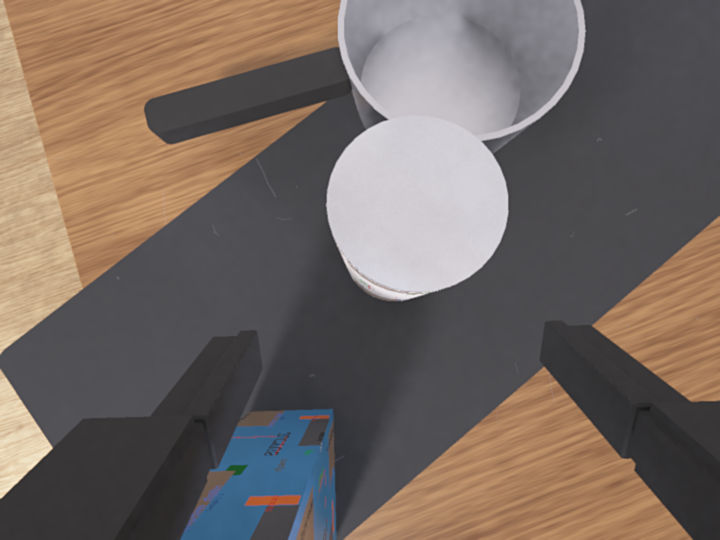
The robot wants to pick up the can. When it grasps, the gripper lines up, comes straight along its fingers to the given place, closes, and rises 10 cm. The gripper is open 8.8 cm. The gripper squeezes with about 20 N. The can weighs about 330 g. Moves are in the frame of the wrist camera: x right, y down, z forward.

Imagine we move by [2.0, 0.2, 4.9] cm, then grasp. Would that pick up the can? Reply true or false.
false
